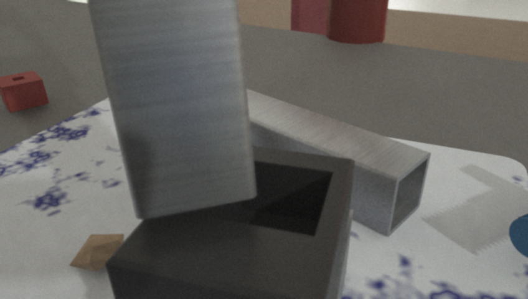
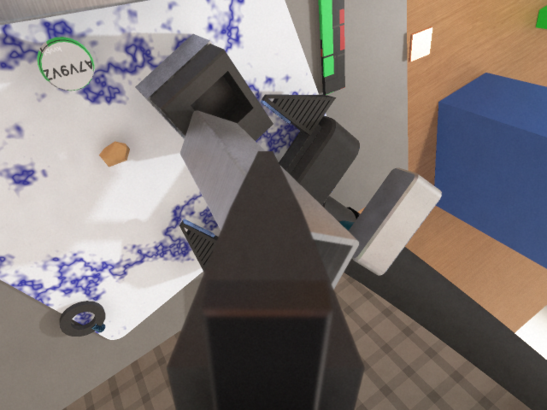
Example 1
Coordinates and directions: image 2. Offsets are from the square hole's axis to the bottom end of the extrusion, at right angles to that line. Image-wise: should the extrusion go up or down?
Up
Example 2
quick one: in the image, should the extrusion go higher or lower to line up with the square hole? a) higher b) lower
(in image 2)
a
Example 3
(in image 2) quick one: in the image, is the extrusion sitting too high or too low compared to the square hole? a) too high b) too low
b
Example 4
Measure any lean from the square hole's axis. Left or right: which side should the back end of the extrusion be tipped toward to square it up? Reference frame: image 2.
Right
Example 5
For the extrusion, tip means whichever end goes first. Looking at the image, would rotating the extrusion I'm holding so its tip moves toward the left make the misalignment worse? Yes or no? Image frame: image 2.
No
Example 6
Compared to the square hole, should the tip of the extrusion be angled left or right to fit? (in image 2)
Left.
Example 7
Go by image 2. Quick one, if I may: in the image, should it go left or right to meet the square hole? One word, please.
right
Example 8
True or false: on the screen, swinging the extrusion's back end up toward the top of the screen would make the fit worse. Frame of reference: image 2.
True
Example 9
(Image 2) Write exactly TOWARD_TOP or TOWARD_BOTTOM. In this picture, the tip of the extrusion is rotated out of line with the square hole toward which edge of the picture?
TOWARD_BOTTOM
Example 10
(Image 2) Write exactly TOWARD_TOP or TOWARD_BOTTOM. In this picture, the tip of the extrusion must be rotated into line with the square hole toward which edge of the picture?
TOWARD_TOP
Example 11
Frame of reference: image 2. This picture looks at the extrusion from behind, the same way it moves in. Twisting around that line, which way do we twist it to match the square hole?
Clockwise.
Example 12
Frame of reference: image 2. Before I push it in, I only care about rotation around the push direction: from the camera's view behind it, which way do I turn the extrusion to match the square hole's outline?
Clockwise
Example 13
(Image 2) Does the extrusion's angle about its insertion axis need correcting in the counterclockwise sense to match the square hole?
No.
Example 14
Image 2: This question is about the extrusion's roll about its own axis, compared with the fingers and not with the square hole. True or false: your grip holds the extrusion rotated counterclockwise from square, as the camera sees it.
False
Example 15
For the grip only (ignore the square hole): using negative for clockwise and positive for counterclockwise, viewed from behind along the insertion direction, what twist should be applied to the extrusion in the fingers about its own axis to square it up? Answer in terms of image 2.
24°
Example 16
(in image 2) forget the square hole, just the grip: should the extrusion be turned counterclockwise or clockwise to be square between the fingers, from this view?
counterclockwise
